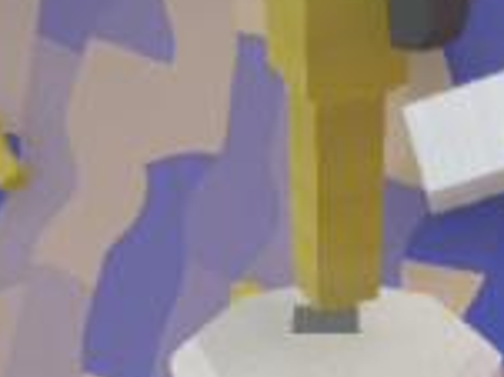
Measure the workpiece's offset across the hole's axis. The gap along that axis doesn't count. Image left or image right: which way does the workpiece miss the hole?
Image right

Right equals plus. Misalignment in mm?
1 mm

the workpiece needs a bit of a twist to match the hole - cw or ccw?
cw

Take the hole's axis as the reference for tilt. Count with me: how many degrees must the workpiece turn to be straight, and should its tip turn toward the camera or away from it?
8.3 degrees, toward the camera.
